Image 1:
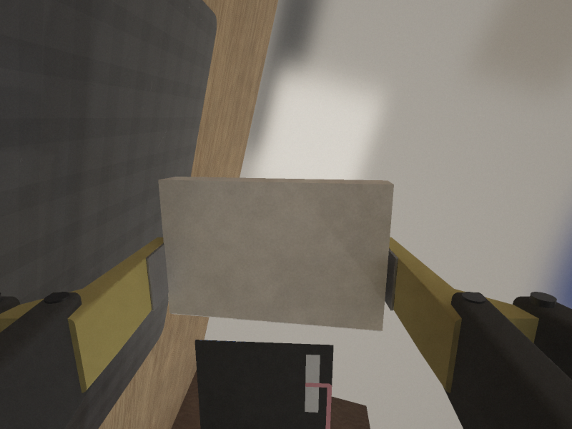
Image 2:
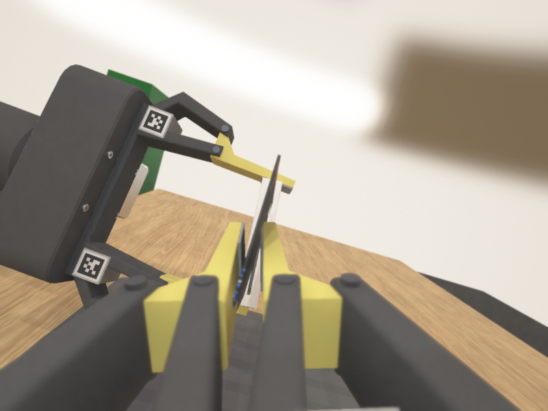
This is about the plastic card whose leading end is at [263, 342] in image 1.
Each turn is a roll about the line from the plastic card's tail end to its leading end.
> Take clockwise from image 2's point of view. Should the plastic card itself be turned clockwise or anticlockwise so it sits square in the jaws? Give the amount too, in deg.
anticlockwise, 18°
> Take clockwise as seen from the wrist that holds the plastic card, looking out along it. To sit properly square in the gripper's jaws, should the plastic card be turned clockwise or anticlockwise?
anticlockwise
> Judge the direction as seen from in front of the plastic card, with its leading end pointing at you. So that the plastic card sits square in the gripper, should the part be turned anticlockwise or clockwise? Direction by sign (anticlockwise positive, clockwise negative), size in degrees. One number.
-18
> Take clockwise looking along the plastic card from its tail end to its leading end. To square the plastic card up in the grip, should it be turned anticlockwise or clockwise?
anticlockwise
